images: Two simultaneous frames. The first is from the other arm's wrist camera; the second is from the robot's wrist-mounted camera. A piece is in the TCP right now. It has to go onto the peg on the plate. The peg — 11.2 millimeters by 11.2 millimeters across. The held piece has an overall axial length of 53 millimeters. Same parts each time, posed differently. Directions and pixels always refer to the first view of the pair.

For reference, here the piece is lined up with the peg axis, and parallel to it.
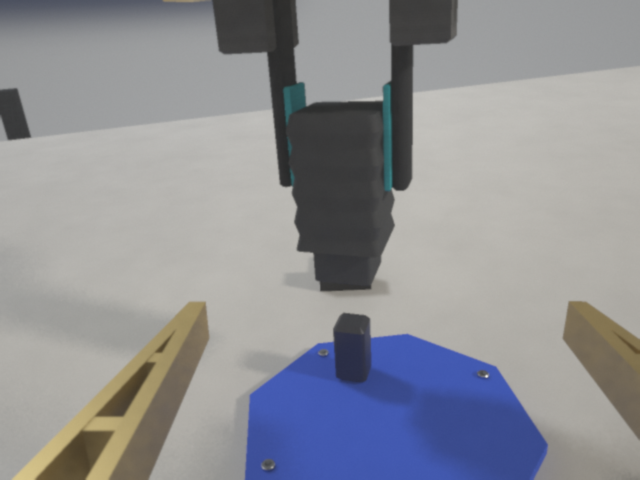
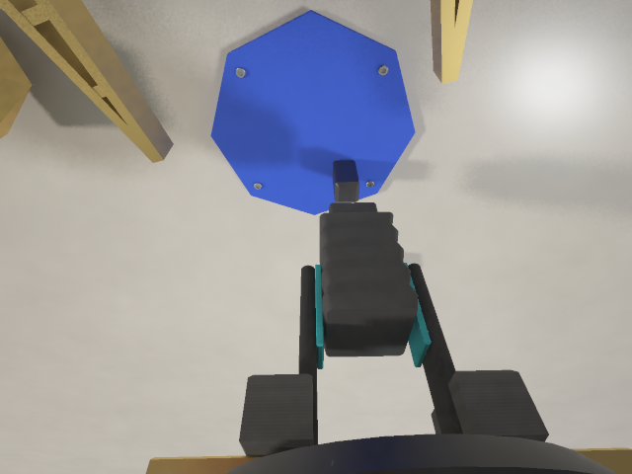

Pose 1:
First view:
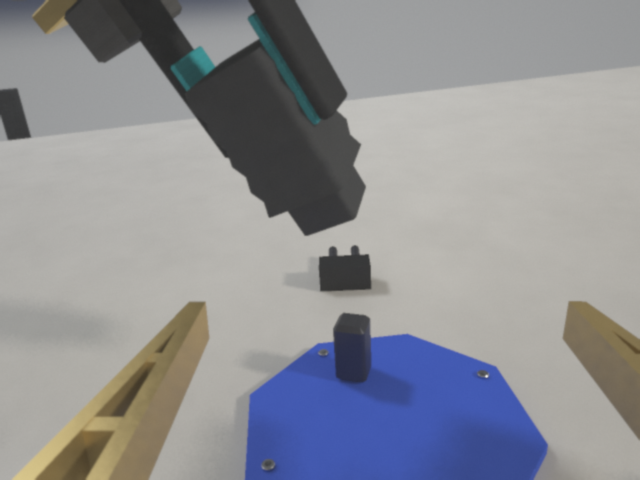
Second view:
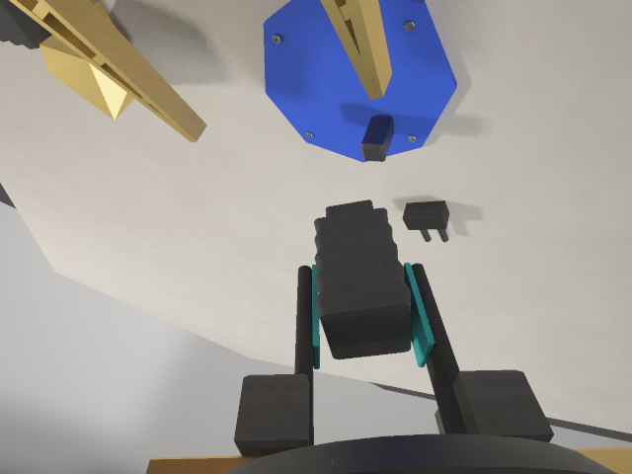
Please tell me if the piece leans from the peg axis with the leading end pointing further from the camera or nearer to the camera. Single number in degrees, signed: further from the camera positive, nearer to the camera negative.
8
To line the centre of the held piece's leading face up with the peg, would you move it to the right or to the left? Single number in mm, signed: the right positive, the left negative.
3.2
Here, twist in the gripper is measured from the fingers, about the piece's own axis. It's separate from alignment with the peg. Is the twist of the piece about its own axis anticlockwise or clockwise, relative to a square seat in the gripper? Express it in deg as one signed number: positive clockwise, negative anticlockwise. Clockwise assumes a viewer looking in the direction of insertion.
-11

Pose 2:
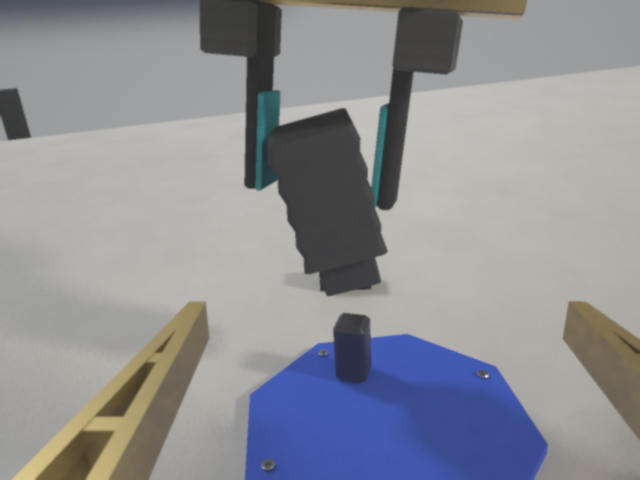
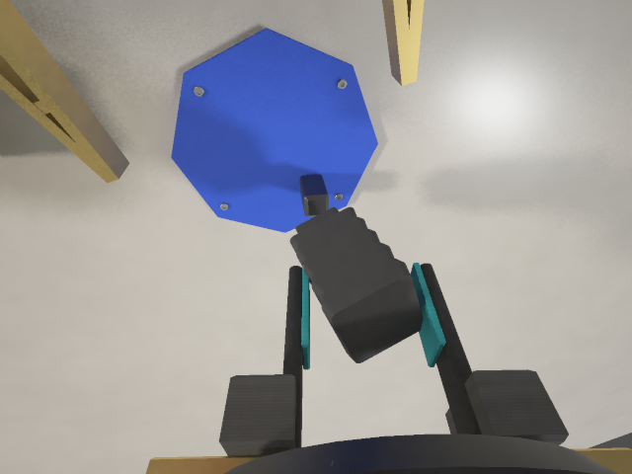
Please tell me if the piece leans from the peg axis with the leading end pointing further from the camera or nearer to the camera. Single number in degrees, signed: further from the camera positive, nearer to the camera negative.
3
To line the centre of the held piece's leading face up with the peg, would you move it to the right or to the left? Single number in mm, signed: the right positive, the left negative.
-0.6
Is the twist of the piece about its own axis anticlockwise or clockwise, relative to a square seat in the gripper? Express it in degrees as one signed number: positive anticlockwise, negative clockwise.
21
